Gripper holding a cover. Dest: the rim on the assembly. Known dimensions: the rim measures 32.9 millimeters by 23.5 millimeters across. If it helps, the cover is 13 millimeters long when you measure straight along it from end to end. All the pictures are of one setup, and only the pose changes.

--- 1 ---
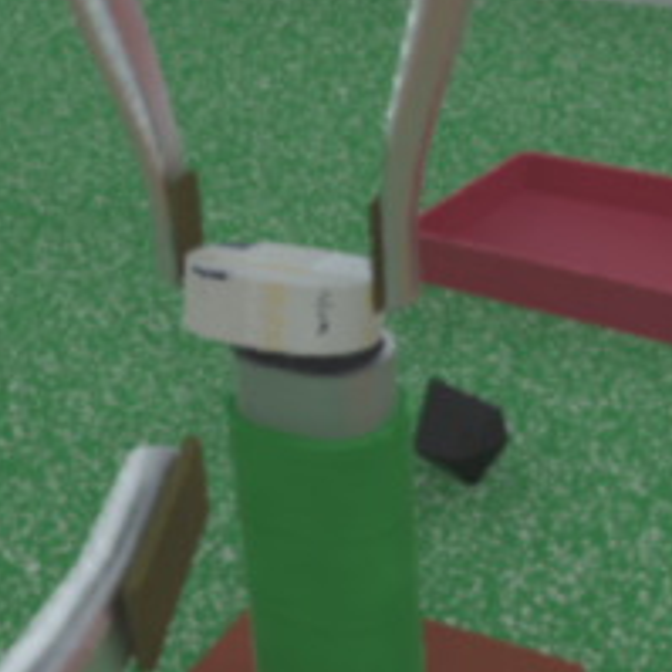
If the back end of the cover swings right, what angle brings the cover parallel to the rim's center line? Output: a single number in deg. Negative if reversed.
-8.3

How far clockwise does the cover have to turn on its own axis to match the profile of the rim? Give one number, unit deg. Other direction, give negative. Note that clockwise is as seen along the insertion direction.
8.3

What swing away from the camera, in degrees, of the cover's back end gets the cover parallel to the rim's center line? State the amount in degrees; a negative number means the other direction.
-11.0

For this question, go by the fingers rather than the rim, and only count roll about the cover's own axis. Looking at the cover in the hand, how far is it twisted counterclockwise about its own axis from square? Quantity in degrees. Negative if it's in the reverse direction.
0.3

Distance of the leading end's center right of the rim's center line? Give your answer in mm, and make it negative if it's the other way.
-5
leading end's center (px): (283,328)
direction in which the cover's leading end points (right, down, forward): [-0.09, 0.98, 0.19]

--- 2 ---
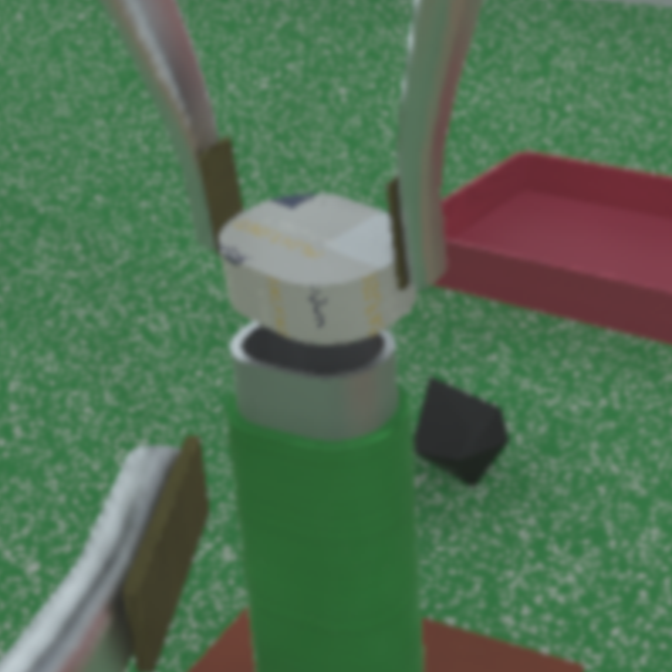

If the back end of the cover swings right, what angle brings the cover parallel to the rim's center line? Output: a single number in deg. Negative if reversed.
3.4

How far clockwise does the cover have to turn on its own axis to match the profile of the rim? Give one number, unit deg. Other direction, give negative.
-15.1

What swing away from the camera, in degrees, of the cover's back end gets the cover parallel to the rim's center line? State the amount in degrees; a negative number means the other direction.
5.3

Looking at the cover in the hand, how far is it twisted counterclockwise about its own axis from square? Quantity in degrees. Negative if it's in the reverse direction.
-15.1

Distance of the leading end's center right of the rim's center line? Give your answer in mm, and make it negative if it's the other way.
3
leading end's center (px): (322,293)
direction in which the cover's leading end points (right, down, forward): [0.06, 0.87, 0.48]

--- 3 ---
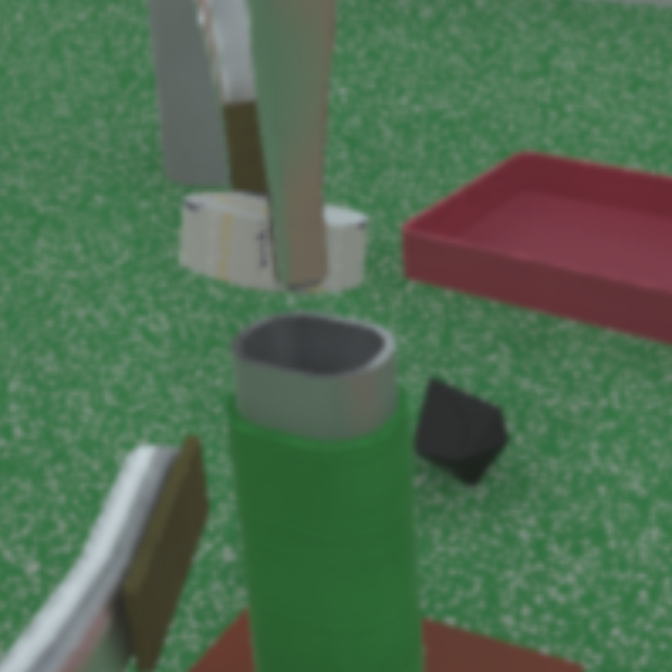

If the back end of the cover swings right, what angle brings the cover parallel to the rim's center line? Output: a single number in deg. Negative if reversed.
-9.5

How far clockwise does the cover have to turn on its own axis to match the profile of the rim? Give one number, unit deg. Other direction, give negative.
-18.9

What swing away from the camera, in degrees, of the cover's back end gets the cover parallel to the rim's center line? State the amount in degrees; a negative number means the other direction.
-13.7

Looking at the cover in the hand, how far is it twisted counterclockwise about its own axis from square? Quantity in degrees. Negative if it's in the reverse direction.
24.3

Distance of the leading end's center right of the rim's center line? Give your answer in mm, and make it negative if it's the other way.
-7
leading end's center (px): (270,272)
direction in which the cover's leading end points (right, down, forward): [-0.10, 0.99, 0.13]

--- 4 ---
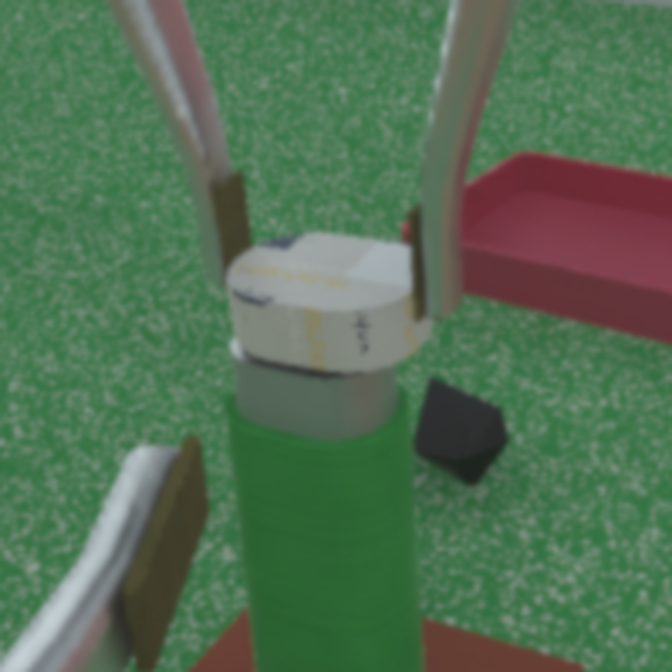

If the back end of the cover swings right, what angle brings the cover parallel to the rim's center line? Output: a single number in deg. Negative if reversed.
1.0

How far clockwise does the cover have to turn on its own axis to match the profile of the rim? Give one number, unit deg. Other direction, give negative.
3.5

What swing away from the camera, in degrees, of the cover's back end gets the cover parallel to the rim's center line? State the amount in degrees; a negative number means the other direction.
1.5

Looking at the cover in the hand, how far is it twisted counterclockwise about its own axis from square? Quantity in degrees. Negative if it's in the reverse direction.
0.0

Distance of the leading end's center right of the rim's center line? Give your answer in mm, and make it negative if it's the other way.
4
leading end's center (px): (333,328)
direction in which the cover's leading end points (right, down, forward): [0.03, 0.91, 0.42]

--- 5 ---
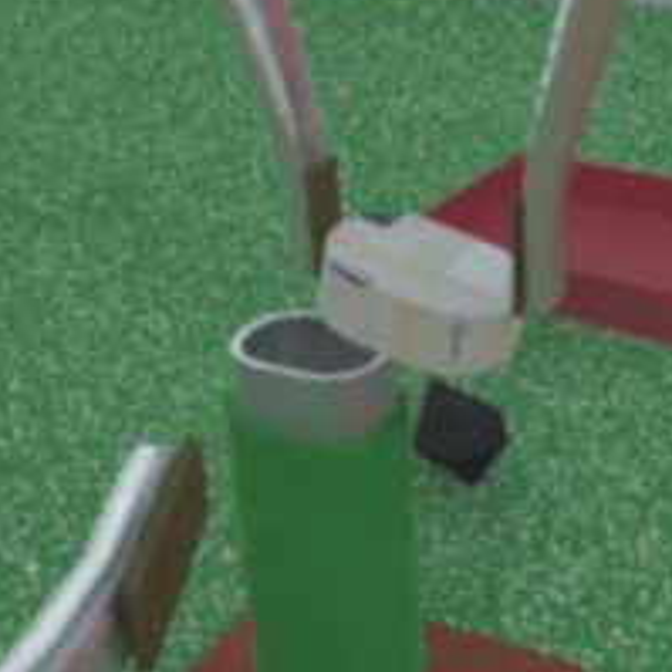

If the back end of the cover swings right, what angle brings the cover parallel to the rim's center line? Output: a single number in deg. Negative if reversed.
-11.8

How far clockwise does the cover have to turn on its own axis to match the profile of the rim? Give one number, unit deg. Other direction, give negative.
0.0

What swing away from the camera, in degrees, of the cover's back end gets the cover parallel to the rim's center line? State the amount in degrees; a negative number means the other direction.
6.1

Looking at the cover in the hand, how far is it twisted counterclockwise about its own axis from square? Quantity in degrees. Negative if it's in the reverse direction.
0.1

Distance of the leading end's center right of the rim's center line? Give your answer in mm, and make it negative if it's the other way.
20
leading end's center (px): (416,319)
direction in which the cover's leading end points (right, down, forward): [-0.20, 0.87, 0.45]
